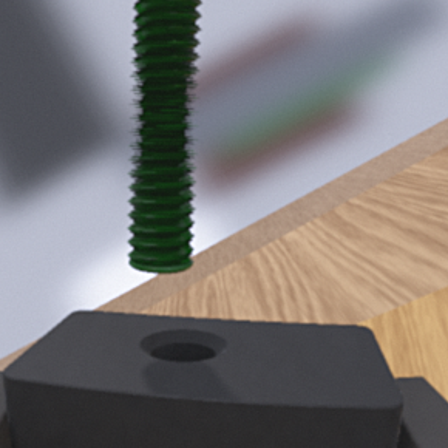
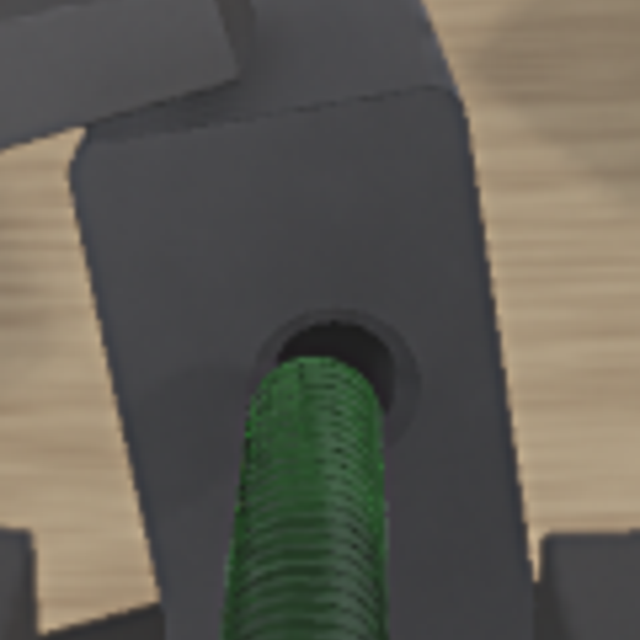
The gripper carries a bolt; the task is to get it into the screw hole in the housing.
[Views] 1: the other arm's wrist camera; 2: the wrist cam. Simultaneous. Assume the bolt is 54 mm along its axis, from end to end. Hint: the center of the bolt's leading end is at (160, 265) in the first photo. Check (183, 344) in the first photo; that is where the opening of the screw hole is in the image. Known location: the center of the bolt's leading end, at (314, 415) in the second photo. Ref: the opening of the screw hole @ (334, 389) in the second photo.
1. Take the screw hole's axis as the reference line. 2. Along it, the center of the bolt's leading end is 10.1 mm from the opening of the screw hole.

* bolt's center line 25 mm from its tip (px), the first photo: (165, 49)
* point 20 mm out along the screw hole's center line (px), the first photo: (184, 181)
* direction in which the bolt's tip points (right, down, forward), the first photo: [-0.03, 0.97, 0.23]
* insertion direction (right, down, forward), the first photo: [-0.01, 0.98, 0.19]
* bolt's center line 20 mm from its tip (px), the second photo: (306, 585)
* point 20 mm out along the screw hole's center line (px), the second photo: (342, 527)
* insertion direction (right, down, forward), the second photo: [0.01, -0.23, 0.97]
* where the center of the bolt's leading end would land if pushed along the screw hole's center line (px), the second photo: (312, 353)
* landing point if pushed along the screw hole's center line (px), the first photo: (161, 345)
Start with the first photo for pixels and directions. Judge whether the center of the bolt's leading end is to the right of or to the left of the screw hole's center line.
left
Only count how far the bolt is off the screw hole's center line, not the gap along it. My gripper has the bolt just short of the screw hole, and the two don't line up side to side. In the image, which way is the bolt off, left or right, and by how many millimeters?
Left, 3 mm
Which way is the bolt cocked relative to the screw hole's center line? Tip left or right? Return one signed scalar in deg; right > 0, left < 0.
-1
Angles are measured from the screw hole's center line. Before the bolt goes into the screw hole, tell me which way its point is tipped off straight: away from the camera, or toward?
Away
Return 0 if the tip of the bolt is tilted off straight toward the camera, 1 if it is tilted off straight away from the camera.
1
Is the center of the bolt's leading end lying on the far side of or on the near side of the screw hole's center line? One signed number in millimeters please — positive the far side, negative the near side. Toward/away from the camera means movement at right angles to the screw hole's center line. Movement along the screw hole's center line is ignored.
0
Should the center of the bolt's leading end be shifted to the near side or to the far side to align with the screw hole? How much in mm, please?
0 mm
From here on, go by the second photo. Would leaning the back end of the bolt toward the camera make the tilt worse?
No
